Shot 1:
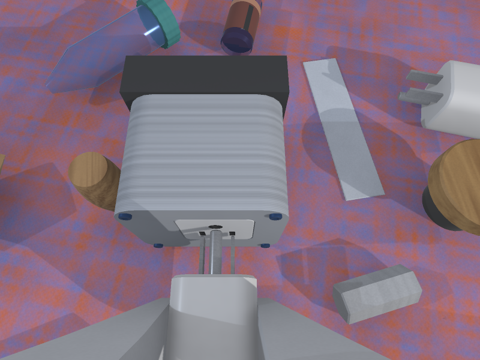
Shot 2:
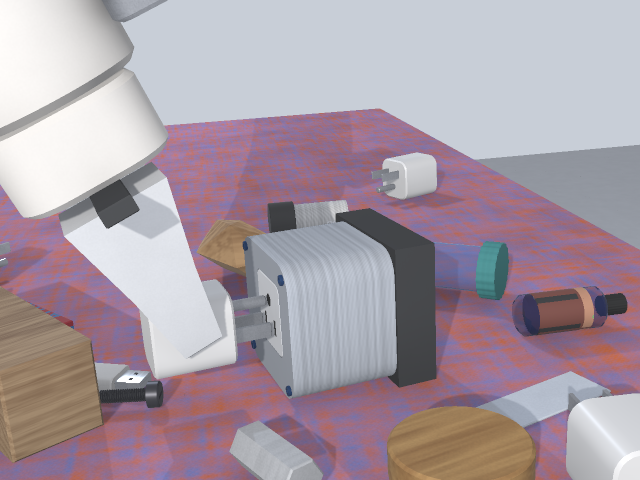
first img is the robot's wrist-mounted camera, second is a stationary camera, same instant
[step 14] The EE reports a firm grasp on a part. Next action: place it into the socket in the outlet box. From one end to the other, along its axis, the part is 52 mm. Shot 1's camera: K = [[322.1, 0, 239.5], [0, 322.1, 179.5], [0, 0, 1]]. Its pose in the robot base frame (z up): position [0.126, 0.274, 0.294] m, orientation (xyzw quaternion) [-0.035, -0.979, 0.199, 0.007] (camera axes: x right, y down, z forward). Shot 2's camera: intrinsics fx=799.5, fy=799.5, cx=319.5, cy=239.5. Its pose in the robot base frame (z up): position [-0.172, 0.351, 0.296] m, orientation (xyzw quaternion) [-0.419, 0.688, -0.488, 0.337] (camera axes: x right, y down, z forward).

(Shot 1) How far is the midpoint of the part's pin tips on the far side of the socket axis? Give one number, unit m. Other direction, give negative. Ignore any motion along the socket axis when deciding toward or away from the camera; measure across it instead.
-0.0002
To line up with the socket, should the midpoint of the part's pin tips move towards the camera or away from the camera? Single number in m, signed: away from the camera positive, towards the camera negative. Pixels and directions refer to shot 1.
0.0002
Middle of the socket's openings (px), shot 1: (216, 230)
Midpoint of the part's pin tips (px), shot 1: (217, 234)
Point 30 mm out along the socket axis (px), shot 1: (214, 309)
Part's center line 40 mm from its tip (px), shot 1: (214, 343)
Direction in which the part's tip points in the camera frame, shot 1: [0.00, -0.92, 0.39]
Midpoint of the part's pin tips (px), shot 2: (266, 312)
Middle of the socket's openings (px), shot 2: (269, 312)
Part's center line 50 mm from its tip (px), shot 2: (150, 334)
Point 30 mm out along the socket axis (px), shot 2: (202, 325)
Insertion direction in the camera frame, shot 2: [0.93, -0.15, 0.33]
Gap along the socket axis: 0.0017 m
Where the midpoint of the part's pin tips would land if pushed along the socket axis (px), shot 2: (269, 312)
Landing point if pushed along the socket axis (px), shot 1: (217, 230)
